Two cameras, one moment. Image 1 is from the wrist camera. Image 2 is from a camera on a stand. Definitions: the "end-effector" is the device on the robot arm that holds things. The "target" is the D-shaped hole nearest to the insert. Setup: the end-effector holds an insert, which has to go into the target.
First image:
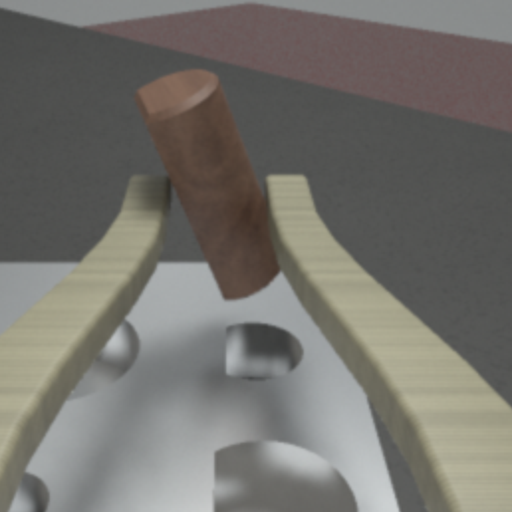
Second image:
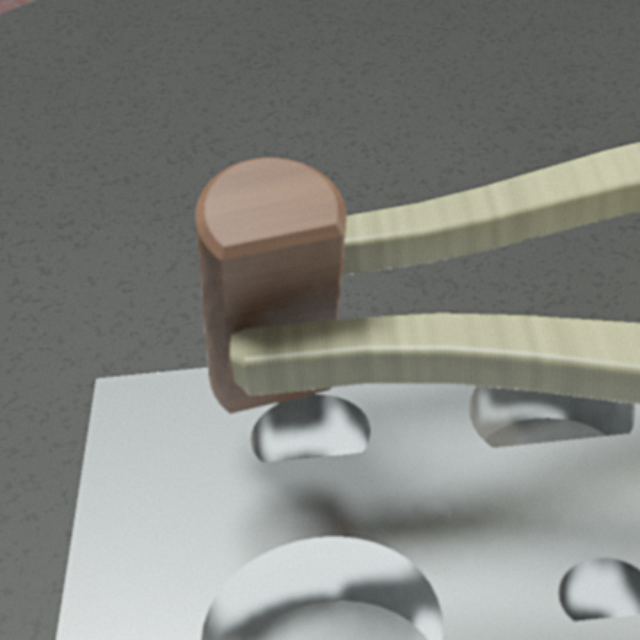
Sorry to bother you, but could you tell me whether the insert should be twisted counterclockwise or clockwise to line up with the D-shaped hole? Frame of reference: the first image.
Clockwise
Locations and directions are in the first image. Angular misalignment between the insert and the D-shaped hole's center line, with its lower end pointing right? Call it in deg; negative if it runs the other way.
+19
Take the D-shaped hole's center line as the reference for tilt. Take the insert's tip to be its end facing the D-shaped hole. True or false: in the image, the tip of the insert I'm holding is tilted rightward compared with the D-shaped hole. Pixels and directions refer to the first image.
True
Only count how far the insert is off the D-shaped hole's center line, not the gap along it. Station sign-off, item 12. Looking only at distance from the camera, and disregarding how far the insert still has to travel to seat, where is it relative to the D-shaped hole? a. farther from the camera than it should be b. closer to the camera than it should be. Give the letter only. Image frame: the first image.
a
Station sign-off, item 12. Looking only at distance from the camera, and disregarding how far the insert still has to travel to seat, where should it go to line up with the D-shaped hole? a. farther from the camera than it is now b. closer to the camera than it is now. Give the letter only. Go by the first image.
b
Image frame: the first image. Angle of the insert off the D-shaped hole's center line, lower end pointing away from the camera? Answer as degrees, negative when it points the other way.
+7
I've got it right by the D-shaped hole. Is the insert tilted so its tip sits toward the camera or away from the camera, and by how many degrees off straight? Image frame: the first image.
Tip away from the camera, 7°
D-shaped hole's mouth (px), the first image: x=254, y=349
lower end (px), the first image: x=241, y=273
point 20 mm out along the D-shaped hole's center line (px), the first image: x=256, y=263
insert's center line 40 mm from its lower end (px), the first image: x=169, y=100
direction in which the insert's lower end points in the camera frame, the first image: [0.34, 0.82, 0.46]
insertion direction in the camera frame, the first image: [0.00, 0.92, 0.39]
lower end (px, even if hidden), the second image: x=271, y=376
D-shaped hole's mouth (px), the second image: x=310, y=433
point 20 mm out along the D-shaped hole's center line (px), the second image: x=298, y=338
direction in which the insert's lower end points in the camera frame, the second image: [-0.11, 0.54, 0.83]
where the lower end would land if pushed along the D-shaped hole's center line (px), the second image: x=281, y=447
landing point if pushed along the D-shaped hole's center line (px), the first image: x=240, y=336
